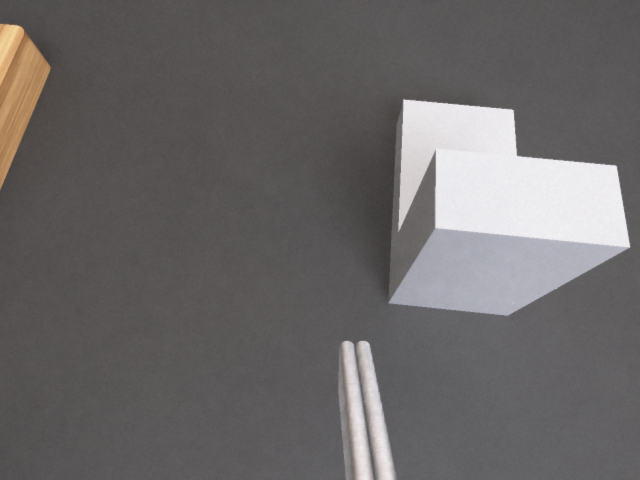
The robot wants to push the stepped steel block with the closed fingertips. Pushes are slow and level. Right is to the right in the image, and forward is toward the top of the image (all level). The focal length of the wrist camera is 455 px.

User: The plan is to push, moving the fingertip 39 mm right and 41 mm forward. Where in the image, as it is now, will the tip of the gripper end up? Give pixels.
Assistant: [491, 212]

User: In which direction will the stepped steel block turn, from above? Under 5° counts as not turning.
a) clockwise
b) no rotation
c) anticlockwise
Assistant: b
